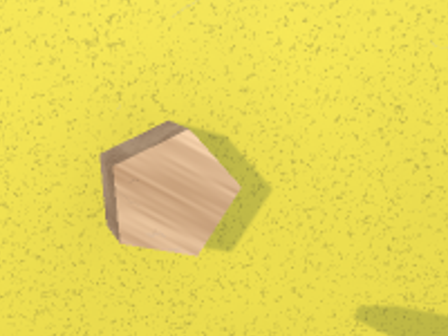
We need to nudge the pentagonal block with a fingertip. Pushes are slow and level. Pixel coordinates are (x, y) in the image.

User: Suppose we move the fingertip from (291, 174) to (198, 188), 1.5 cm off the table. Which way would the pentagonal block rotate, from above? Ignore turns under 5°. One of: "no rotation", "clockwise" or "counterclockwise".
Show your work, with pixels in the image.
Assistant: In the image, it goes mostly left.
The center of mass is at (162, 189). Projected to the push's height, it's at (165, 192).
The push's line passes through the center of mass.
Pushing left, through the center of mass, slides it with almost no turn.
Answer: no rotation
